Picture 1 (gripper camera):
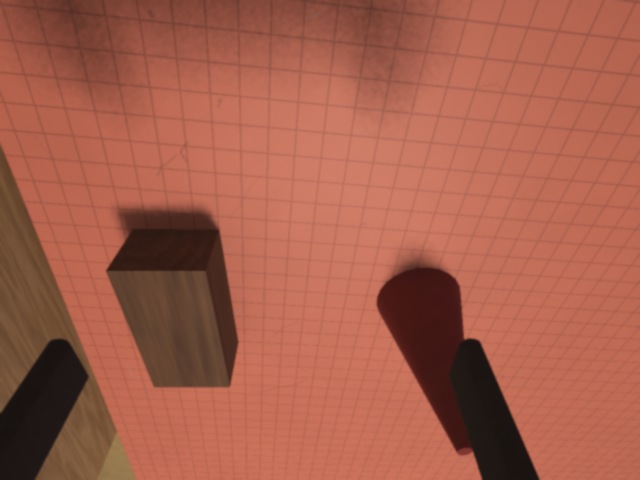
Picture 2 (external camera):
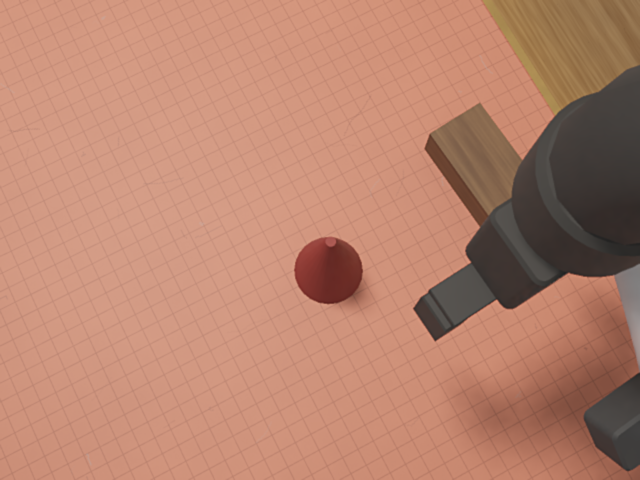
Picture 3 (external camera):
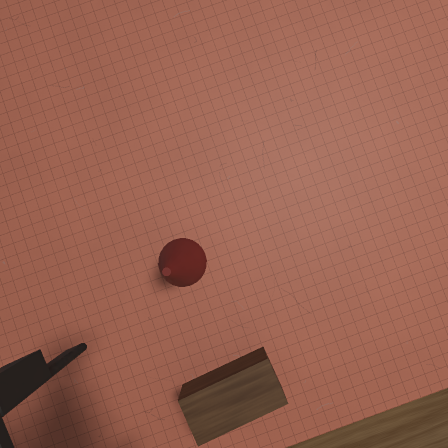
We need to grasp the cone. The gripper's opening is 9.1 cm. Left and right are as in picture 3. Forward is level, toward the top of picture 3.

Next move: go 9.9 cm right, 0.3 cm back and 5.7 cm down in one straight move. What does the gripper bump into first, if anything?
Nothing
